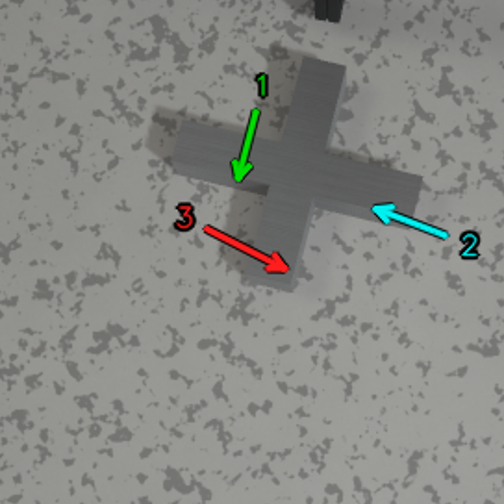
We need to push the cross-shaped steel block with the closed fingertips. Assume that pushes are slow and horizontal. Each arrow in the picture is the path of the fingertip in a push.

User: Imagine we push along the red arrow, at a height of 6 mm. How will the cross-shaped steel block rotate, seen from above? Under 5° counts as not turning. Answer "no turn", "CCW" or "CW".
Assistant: CCW
